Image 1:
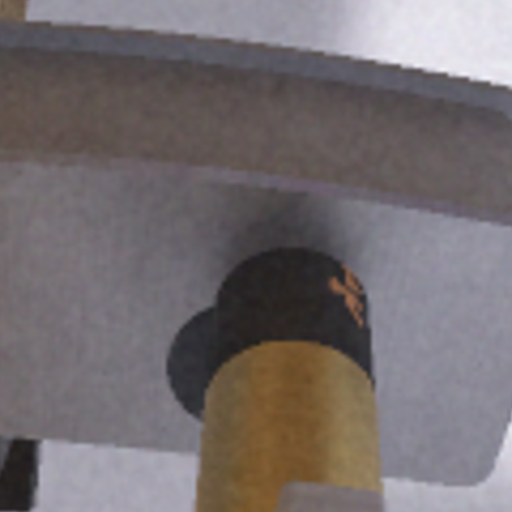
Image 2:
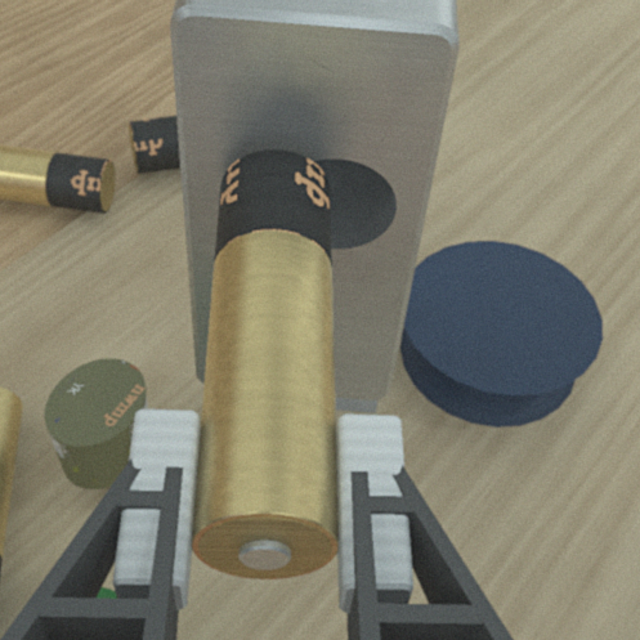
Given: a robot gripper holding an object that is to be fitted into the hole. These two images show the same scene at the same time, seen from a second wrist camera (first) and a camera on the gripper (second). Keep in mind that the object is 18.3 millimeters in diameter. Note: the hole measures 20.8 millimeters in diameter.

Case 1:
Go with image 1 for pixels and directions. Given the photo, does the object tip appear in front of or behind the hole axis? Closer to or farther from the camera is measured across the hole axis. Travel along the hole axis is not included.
In front

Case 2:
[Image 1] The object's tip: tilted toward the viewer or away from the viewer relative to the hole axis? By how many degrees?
4 degrees toward

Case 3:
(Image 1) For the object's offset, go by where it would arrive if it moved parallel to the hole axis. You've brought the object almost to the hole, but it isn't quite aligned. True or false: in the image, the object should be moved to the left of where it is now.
True

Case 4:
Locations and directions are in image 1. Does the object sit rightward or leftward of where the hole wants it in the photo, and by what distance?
Rightward, 5.0 mm
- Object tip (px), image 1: x=291, y=310
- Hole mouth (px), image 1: x=249, y=369
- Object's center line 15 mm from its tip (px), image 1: x=290, y=388
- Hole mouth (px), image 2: x=335, y=206
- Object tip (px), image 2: x=275, y=191
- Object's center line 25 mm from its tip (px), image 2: x=272, y=304
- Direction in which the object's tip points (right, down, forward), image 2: [0.00, -0.78, 0.62]
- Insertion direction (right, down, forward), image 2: [0.06, -0.78, 0.62]
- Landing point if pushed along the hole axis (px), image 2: x=276, y=185
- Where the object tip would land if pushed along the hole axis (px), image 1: x=291, y=304

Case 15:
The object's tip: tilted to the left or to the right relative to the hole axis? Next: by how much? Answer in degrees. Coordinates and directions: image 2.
4 degrees left

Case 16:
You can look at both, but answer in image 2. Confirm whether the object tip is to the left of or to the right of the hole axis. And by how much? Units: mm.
10.3 mm left

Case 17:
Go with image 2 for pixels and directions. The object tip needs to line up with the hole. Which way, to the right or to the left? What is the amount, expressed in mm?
10.3 mm right
